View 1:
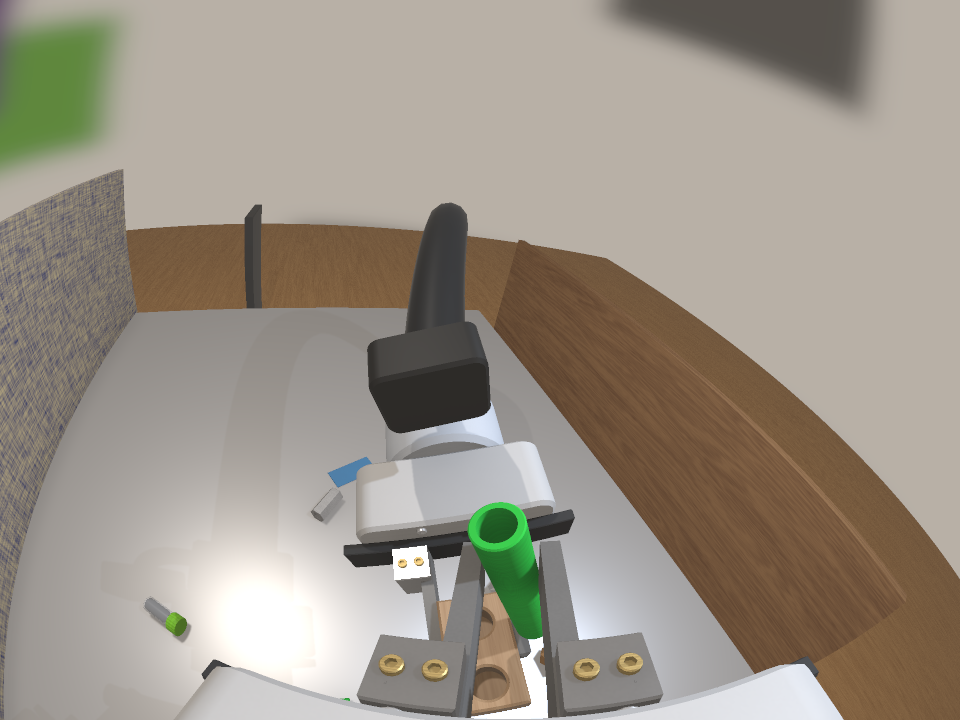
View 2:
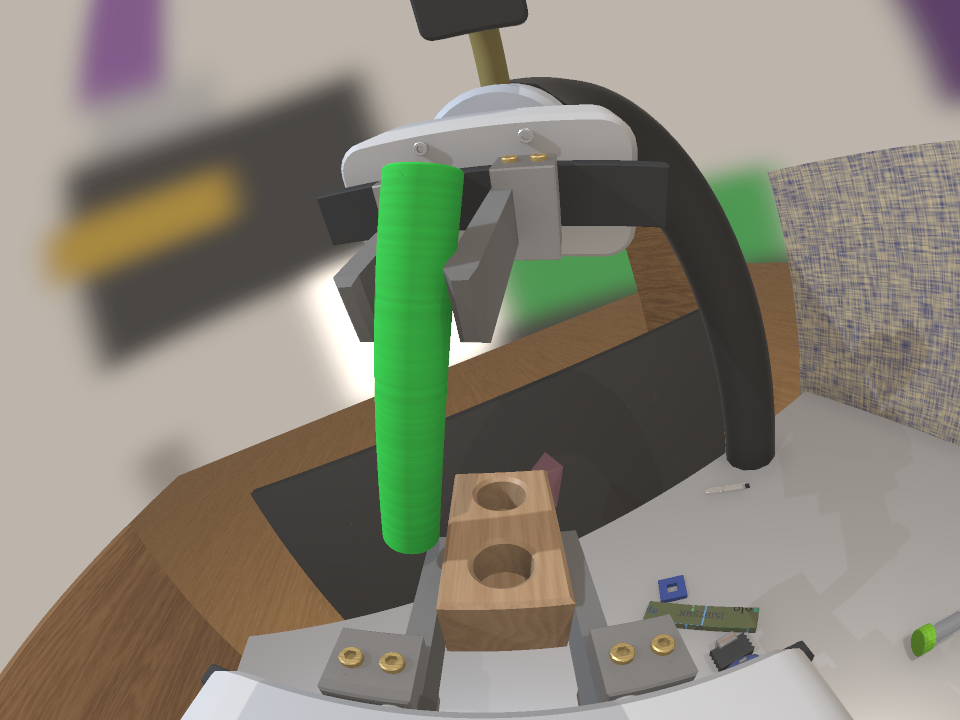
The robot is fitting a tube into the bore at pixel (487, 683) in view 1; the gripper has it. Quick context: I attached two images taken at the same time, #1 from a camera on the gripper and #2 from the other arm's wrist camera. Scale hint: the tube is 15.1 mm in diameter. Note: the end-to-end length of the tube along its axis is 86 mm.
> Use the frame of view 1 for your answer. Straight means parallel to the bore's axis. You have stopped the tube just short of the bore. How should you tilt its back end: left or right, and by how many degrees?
Right, 9°
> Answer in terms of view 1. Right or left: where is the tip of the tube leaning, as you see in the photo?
right
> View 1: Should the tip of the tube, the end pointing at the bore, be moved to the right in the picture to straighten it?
No
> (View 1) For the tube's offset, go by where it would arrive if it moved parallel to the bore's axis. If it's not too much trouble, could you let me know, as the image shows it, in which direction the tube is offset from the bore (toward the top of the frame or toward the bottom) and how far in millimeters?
Toward the top of the frame, 26.0 mm
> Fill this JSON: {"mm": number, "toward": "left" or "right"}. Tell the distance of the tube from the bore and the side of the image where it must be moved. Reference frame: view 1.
{"mm": 19.7, "toward": "left"}
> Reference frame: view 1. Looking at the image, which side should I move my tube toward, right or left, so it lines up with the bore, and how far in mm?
Left, 19.7 mm
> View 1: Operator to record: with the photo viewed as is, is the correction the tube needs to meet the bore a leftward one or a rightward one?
Leftward
